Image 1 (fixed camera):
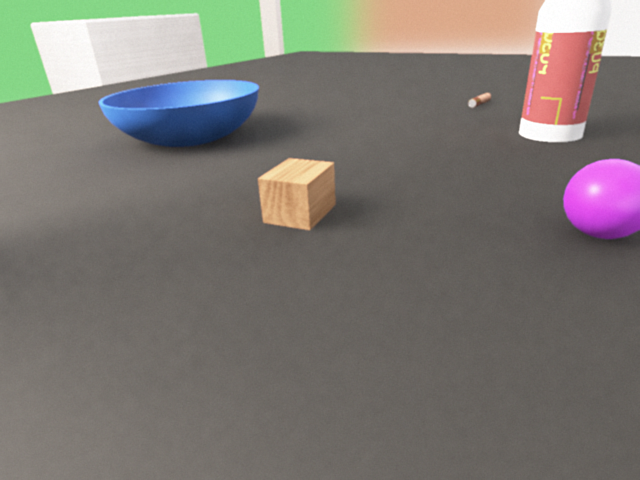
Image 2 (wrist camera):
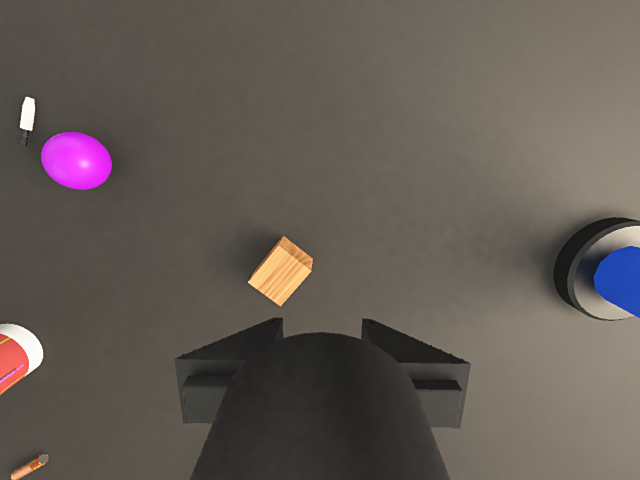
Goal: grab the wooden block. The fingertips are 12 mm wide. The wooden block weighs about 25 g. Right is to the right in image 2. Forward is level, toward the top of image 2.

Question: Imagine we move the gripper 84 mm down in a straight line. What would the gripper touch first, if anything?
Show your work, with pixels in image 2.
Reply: Path of the gripper's tip: (322, 329) to (322, 268)
Height above the table: 129 mm to 45 mm
Nothing is in the way.
Answer: Nothing
